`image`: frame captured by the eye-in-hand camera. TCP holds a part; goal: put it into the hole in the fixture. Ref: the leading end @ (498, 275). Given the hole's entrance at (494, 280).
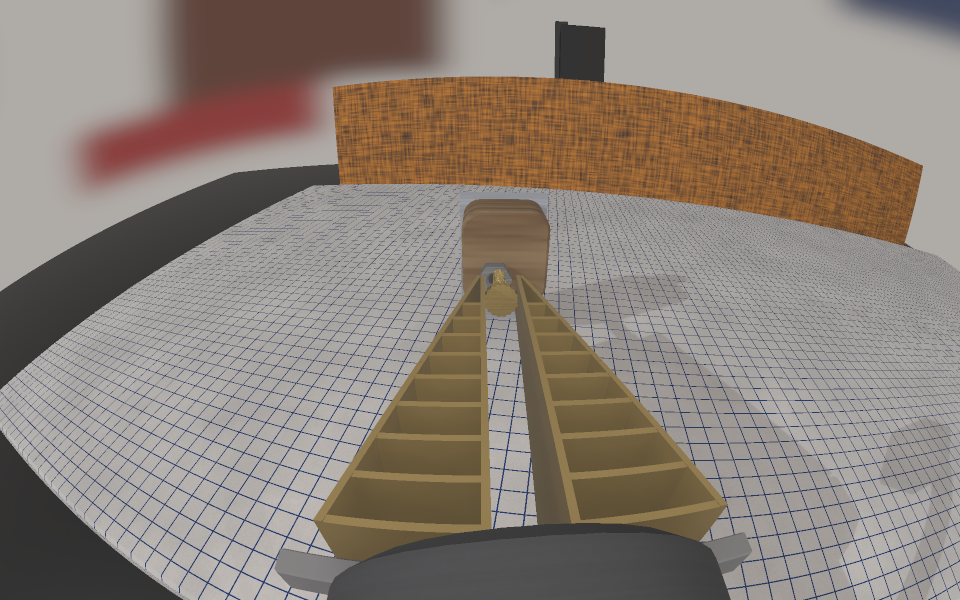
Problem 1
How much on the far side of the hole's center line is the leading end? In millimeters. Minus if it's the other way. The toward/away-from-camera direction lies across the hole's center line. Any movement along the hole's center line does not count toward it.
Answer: -4
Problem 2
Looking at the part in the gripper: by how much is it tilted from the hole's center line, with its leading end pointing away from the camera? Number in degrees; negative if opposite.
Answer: 8
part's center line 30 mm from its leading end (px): (500, 296)
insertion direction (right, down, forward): [0.00, -0.48, 0.88]
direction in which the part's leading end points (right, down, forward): [0.02, -0.36, 0.93]
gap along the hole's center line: 1 mm
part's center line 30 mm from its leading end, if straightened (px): (501, 305)
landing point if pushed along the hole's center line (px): (498, 273)
